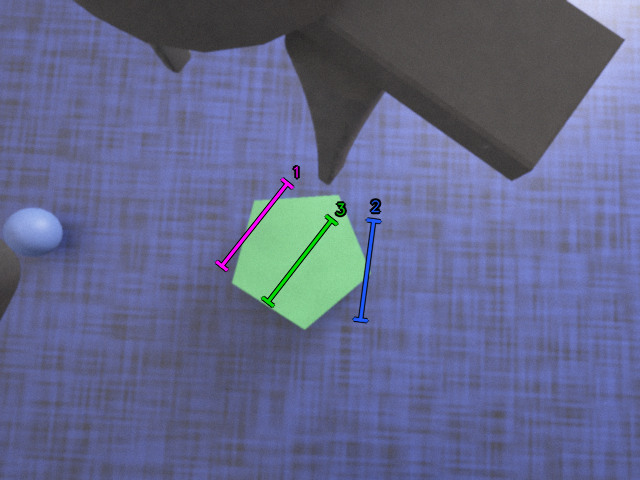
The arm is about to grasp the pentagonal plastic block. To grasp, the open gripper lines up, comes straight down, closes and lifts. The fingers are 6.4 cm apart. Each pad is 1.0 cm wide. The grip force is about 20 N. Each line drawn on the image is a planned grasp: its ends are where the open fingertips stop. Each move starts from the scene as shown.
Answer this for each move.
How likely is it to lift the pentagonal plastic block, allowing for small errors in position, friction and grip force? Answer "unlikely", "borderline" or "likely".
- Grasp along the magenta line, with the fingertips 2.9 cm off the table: unlikely
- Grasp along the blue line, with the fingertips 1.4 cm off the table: unlikely
